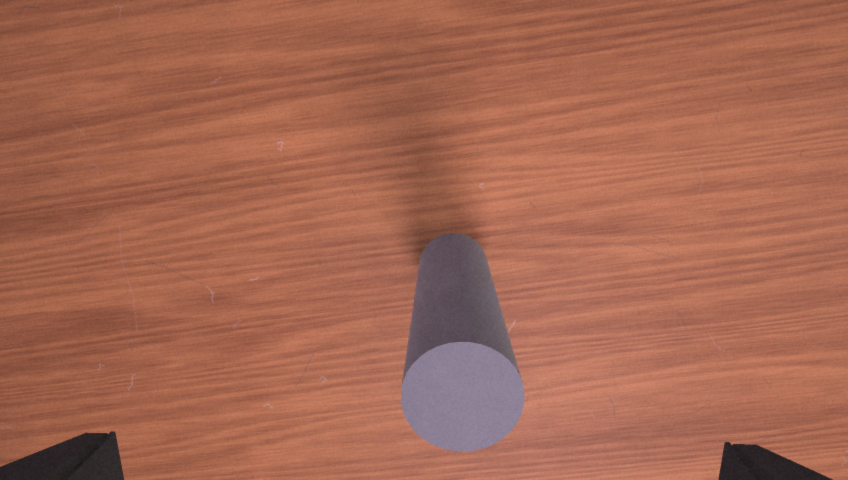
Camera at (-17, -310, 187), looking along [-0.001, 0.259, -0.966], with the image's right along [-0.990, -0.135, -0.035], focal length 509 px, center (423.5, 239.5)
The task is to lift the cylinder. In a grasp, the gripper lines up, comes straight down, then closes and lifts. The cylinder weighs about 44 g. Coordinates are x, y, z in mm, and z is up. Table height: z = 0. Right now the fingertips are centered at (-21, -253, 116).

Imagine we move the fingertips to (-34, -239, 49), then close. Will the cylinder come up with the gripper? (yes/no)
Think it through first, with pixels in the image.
Open fingertips: (300, 355) and (628, 359)
Their height above the table: 49 mm
Way in: clear.
The fingers overlap it by 43 mm from their tips.
Width at the pads: 24 mm
Once gripped, the pads press on it about 10° from head-on.
Weight: about 44 g
Center of mass: (456, 312), 11 mm horizontally from the middle of where it's gripped
The pads can hold that.
Answer: yes
